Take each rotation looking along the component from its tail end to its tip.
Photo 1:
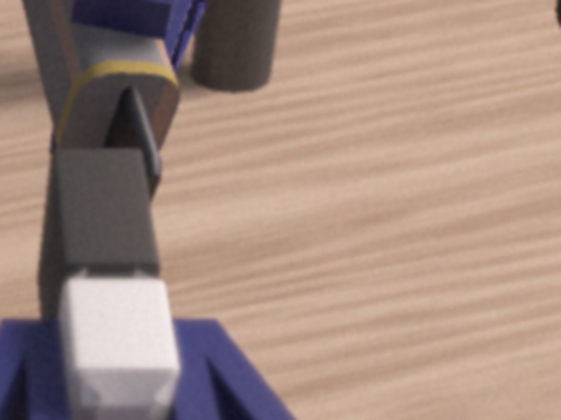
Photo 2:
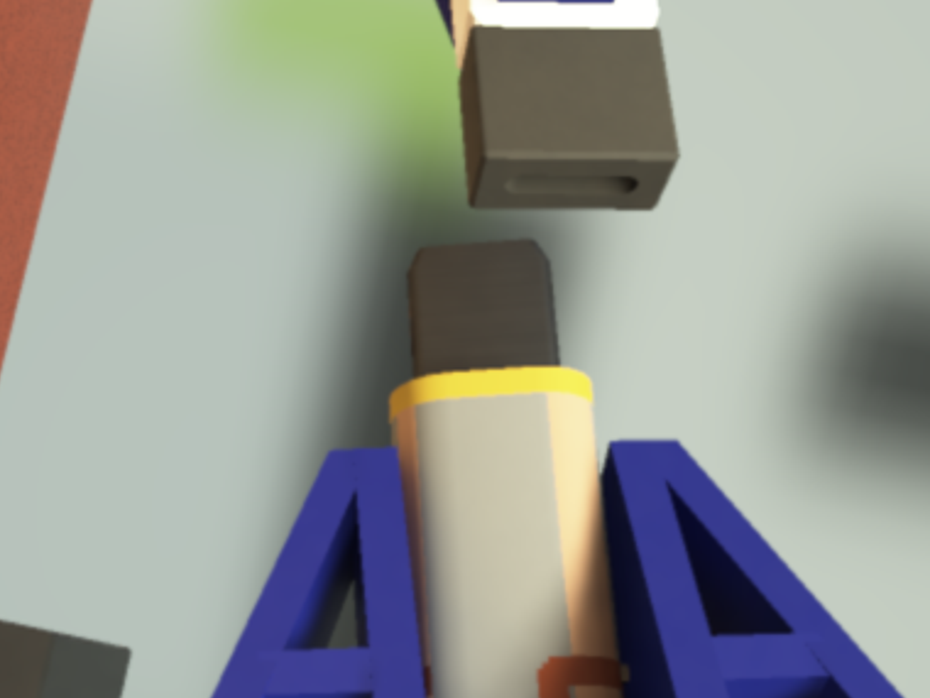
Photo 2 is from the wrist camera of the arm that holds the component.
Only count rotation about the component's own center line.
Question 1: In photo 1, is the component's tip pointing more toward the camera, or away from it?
toward
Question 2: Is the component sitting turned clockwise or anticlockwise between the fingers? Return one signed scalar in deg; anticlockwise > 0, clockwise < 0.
+6
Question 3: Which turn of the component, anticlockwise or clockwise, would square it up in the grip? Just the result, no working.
clockwise
